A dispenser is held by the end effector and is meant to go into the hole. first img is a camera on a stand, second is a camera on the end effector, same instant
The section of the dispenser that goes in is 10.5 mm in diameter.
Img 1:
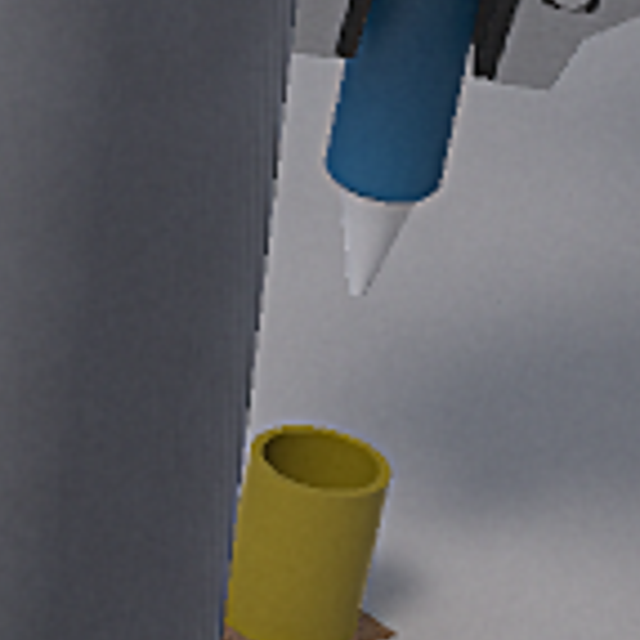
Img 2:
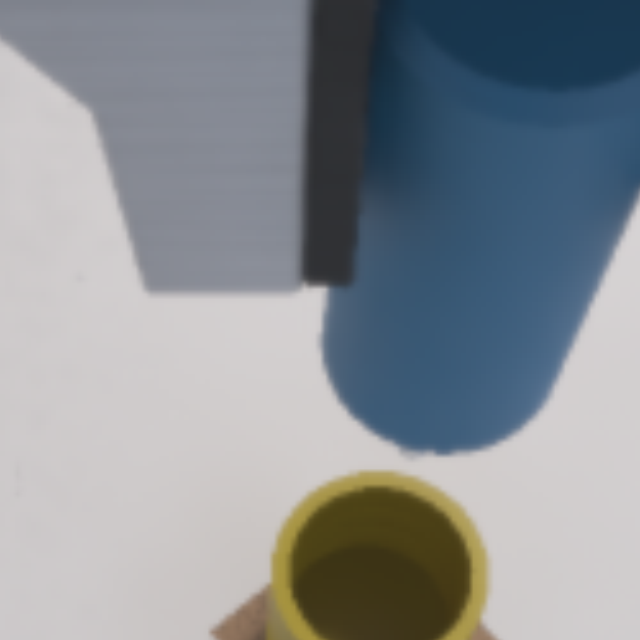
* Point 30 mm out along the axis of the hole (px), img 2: (417, 433)
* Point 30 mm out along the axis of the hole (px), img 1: (367, 247)
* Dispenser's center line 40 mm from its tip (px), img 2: (501, 128)
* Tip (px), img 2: (411, 445)

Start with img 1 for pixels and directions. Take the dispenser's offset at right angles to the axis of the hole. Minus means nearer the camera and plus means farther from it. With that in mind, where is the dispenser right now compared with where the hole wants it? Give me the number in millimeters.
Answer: -1.4 mm

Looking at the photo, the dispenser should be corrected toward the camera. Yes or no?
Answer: No
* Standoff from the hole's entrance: 24.4 mm
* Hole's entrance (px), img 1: (320, 460)
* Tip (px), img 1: (357, 292)
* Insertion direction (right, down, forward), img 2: [0.05, 0.31, 0.95]
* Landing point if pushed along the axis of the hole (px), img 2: (382, 556)
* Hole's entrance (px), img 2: (380, 572)
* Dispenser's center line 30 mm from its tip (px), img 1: (403, 72)
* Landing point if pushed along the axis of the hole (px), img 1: (319, 465)
